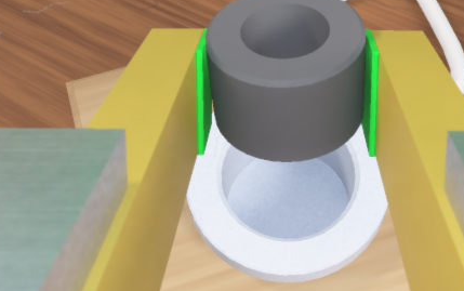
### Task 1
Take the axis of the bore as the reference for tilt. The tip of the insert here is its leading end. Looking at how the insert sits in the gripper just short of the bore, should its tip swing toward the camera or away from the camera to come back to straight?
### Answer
Its tip should swing 19° away from the camera.

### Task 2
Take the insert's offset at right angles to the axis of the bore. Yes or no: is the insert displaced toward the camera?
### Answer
Yes

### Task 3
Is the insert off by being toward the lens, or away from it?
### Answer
Toward the lens, 2 mm.

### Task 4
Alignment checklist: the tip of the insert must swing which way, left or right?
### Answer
left

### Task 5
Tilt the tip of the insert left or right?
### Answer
Left
